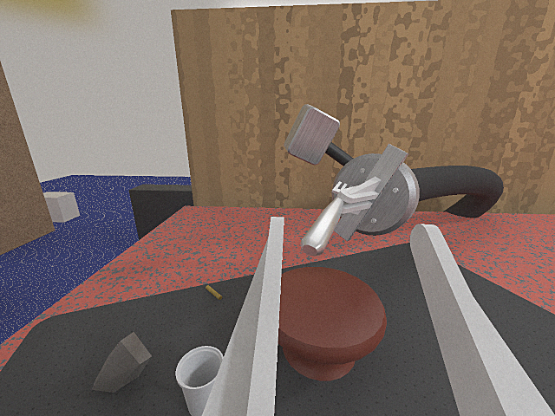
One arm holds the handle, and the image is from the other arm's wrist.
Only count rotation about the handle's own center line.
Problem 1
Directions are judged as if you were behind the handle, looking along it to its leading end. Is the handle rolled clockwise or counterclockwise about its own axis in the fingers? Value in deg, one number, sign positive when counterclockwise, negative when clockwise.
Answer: -10
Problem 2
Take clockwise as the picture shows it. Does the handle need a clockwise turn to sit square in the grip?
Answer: Yes
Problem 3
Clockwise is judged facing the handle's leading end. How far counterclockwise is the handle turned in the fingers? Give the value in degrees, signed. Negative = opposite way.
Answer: +10
